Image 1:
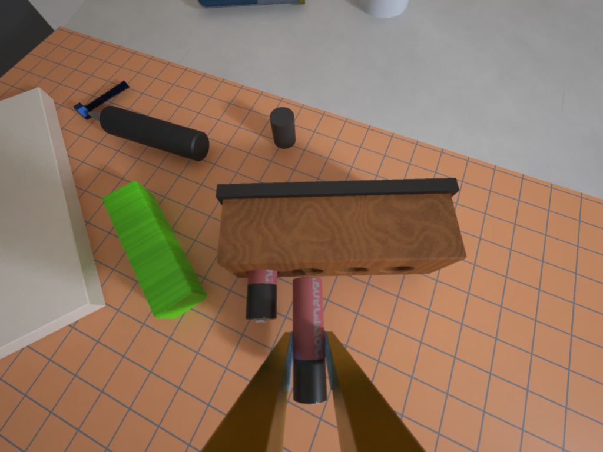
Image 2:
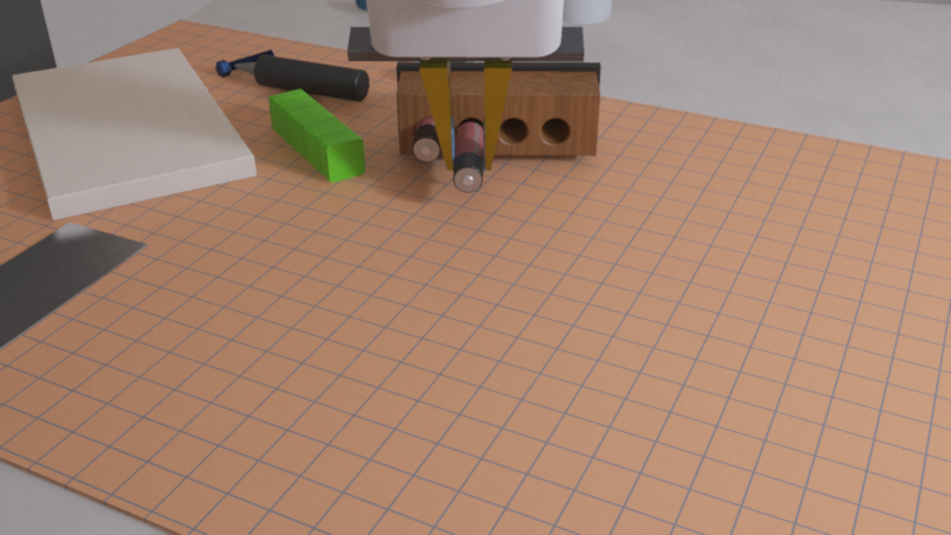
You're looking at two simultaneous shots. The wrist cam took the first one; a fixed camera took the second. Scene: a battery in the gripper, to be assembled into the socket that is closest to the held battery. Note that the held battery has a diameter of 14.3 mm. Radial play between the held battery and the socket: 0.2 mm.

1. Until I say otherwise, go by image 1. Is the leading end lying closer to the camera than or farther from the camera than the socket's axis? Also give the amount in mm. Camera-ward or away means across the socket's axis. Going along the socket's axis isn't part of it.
0.0 mm
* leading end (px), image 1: [307, 279]
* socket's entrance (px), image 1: [307, 271]
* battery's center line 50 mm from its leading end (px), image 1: [310, 399]
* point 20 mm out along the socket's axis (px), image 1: [308, 314]
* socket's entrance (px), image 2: [471, 131]
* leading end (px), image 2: [470, 134]
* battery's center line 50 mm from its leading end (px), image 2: [468, 180]
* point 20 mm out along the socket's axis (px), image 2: [470, 148]
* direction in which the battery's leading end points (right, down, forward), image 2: [0.02, -0.54, 0.84]
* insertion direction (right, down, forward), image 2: [0.02, -0.54, 0.84]
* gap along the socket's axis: 3.6 mm
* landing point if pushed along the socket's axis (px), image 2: [470, 131]
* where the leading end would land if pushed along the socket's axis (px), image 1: [307, 271]
